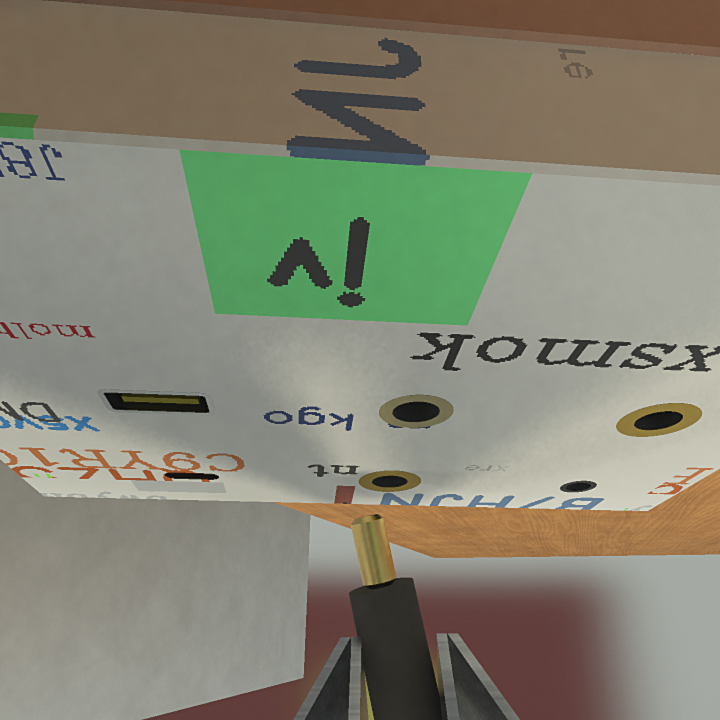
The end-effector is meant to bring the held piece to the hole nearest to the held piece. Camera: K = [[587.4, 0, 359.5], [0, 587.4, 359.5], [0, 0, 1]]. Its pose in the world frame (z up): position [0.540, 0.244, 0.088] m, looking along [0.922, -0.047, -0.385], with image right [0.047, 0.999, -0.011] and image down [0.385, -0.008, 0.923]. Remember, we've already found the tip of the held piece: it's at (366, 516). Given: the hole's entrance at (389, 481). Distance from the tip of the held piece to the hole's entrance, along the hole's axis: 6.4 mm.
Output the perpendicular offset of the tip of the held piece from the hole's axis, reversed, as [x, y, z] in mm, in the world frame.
[1.7, 4.1, 0.2]

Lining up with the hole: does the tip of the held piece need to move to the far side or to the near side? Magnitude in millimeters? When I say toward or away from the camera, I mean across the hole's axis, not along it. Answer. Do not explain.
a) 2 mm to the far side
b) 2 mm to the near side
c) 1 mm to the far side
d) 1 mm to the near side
a

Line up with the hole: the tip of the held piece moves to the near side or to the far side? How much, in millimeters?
Far side, 2 mm

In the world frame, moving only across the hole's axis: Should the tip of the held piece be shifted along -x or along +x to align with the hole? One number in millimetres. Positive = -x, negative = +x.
-2

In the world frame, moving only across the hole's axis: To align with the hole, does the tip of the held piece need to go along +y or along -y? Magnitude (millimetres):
+y, 4 mm

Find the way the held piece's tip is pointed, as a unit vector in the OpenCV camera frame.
[-0.21, -0.95, 0.22]

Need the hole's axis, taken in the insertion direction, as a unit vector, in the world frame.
[0.15, -0.02, -0.99]

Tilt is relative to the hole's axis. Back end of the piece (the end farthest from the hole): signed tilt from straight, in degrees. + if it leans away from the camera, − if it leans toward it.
19°

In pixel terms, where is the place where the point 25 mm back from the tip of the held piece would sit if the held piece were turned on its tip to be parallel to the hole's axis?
(367, 692)

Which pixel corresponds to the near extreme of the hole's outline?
(390, 475)

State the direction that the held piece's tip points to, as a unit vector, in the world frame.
[-0.18, -0.22, -0.96]

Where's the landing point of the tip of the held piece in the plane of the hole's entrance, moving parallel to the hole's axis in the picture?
(365, 478)

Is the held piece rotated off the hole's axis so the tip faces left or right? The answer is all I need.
Left

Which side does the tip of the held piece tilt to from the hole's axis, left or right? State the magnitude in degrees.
Left, 12°

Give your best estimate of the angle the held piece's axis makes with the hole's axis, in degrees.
22°
